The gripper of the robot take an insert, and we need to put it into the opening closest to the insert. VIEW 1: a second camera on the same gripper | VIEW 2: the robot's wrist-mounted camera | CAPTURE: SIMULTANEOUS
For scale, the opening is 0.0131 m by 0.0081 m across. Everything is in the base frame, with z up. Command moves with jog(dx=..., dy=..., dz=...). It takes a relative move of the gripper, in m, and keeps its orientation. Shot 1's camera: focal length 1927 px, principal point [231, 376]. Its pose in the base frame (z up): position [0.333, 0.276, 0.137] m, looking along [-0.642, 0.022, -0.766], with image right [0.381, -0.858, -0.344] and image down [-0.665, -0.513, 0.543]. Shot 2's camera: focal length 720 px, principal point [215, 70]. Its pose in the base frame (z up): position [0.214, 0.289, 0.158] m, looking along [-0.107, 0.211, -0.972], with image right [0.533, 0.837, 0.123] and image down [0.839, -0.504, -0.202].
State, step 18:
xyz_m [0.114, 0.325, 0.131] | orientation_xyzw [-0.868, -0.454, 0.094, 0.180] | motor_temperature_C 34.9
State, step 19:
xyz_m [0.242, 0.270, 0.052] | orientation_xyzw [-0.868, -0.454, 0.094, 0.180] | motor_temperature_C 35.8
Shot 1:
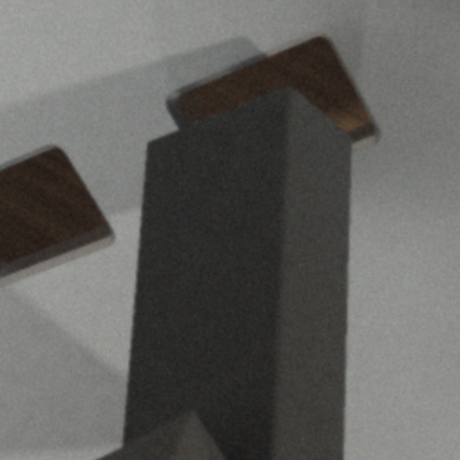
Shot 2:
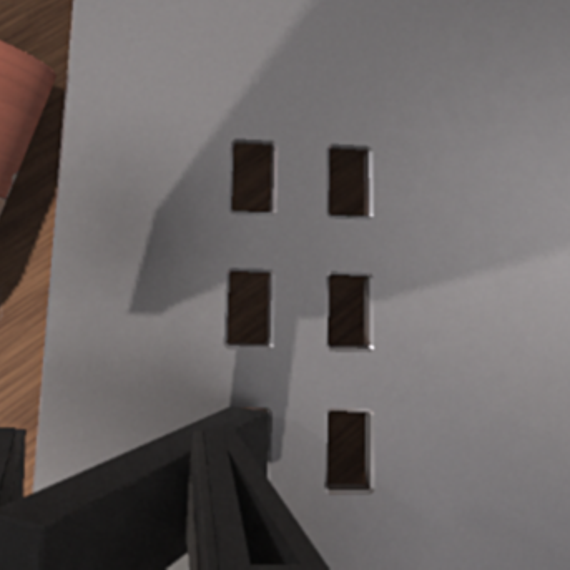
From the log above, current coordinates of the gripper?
[0.242, 0.270, 0.052]
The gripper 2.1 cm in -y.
jog(dx=0.000, dy=-0.021, dz=0.000)
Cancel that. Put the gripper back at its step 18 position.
jog(dx=-0.128, dy=0.055, dz=0.079)
